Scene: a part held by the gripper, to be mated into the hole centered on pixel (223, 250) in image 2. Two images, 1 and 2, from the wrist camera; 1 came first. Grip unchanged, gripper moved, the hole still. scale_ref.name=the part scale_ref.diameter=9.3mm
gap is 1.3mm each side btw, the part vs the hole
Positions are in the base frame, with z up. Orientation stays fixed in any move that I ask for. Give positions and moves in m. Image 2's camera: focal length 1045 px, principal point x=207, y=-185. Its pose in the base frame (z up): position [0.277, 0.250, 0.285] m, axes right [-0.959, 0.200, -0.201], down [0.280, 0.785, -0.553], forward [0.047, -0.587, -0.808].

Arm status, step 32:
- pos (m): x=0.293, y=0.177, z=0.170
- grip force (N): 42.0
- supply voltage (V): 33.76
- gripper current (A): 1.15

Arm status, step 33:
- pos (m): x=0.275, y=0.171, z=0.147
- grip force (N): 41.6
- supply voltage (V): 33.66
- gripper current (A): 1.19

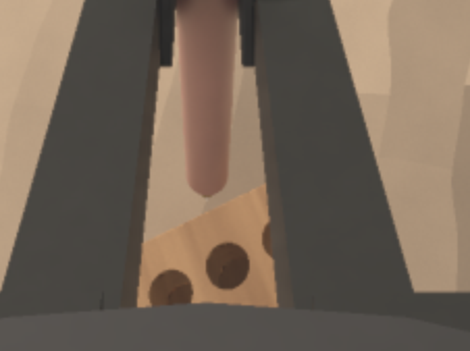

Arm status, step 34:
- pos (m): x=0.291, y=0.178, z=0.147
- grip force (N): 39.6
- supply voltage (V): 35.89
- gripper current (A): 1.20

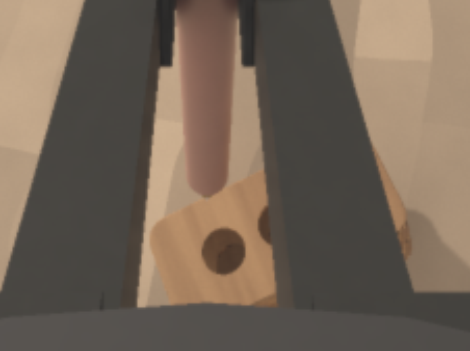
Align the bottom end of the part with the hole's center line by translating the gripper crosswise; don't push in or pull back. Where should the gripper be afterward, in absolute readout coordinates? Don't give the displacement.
x=0.296, y=0.179, z=0.147
